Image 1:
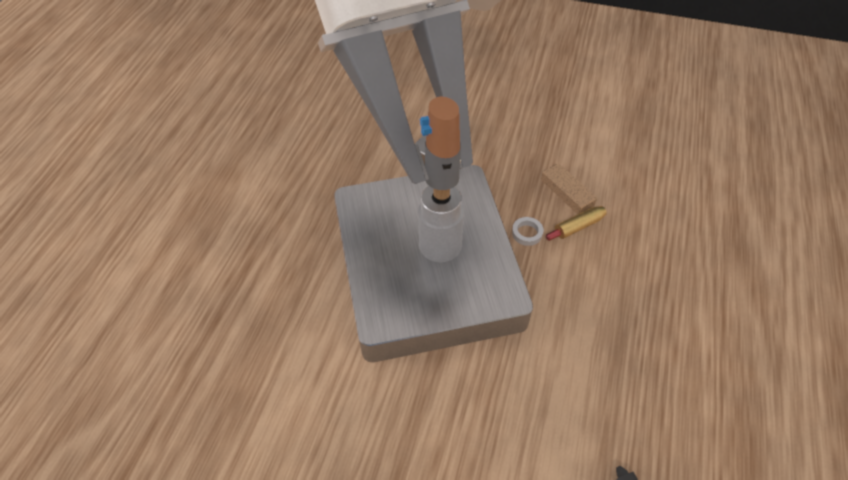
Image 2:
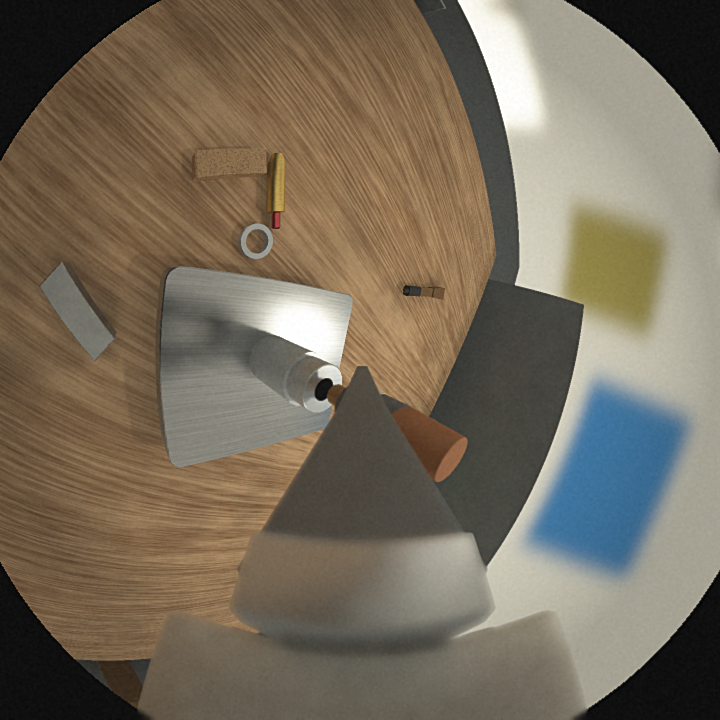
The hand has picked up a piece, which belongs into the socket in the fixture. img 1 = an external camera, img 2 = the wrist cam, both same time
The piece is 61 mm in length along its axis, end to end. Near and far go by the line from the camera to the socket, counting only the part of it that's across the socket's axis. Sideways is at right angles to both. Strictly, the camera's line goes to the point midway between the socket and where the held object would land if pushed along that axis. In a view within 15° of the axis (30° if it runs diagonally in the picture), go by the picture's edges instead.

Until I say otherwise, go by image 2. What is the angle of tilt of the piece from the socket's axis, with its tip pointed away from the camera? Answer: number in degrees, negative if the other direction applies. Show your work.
If it were straight, the piece would be seen about 52° from end-on
It's seen about 45° from end-on
Its tail end leans 52 - 45 = 7° closer to the camera, so its tip points farther from the camera
Answer: 7

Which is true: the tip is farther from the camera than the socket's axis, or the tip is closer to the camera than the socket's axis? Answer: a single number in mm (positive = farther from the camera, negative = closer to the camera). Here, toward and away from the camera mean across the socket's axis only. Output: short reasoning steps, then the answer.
Image 2: tip at [335, 393], socket at [324, 389]
Image 1: tip at [441, 194], socket at [441, 197]
Let g be the gap along the axis, d the offset away from image 2's camera, and s the offset downward in image 2
s ≈ -0.8 mm
In image 2 it looks 5.5 mm out along the axis: 0.76 g + 0.65 d = 5.5
In image 1 it looks 1.8 mm out along the axis: 0.65 g - 0.74 d + 0.18 s = 1.8
Solving: g = 5.4 mm, d = 2.1 mm
Answer: 2.1
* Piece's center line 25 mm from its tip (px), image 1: [442, 161]
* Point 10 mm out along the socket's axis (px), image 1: [441, 186]
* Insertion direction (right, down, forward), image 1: [0.01, 0.59, 0.81]
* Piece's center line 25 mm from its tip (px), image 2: [374, 416]
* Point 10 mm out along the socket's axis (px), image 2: [339, 397]
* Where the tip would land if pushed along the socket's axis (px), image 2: [327, 389]
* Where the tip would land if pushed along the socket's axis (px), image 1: [441, 200]
